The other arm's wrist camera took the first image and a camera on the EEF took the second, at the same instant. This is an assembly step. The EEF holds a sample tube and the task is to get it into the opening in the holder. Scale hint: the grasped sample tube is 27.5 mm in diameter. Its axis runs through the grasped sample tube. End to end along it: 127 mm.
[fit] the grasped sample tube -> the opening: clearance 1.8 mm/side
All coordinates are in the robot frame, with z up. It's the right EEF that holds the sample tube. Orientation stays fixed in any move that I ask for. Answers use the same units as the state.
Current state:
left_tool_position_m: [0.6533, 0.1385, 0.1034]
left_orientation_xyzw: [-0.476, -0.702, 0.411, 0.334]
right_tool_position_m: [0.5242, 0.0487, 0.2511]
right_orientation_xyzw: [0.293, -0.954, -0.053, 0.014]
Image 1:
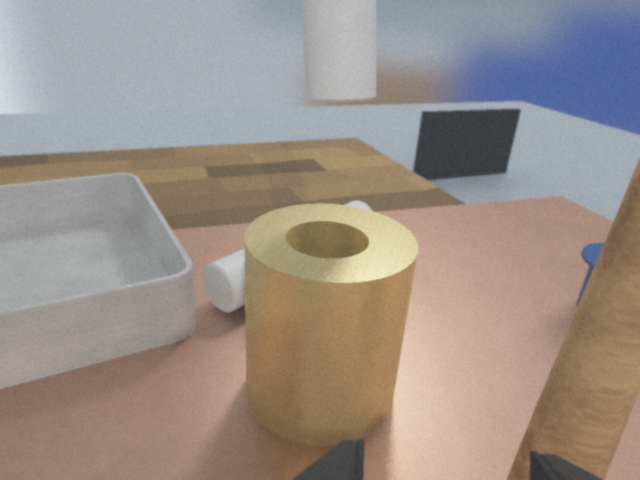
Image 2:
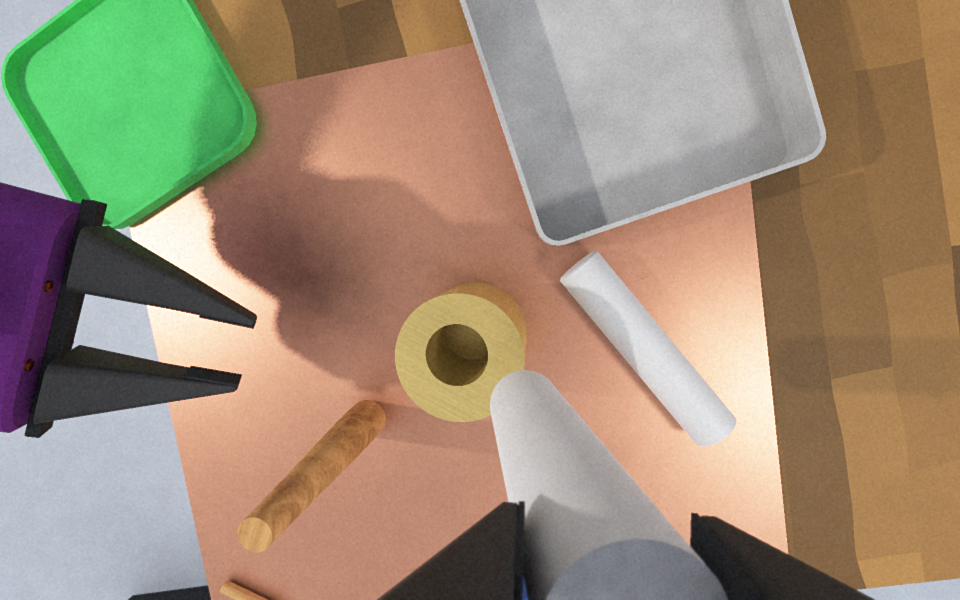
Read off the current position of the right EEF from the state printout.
[0.5242, 0.0487, 0.2511]
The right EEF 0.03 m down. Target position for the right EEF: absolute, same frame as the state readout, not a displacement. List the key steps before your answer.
Now at [0.5242, 0.0487, 0.2511]
Move by [0.0000, 0.0000, -0.0300]
x: 0.5242 + 0.0000 = 0.5242
y: 0.0487 + 0.0000 = 0.0487
z: 0.2511 - 0.0300 = 0.2211
Answer: [0.5242, 0.0487, 0.2211]
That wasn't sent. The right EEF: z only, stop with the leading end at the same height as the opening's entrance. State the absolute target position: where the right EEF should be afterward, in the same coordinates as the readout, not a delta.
[0.5242, 0.0487, 0.2071]
